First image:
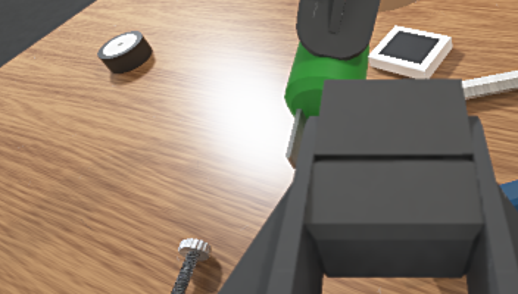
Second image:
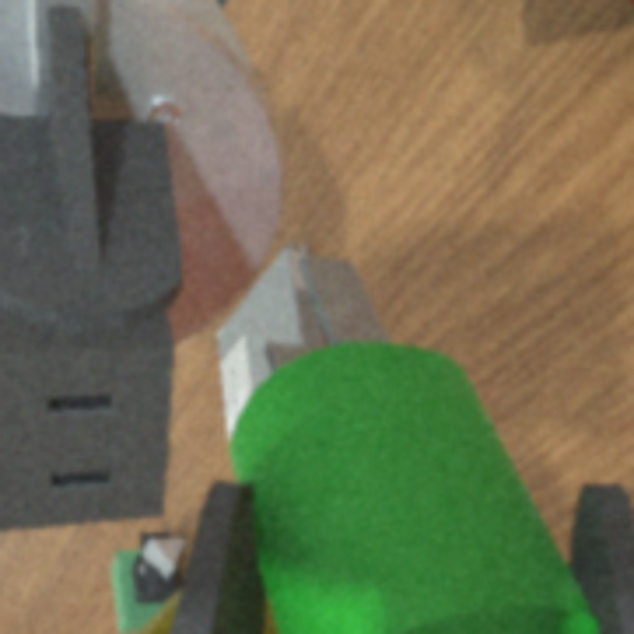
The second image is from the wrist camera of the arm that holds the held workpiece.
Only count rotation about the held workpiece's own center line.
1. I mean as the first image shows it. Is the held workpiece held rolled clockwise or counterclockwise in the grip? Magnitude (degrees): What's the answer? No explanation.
23 deg counterclockwise

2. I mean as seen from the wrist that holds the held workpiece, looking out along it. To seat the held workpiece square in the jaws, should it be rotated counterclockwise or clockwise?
Counterclockwise
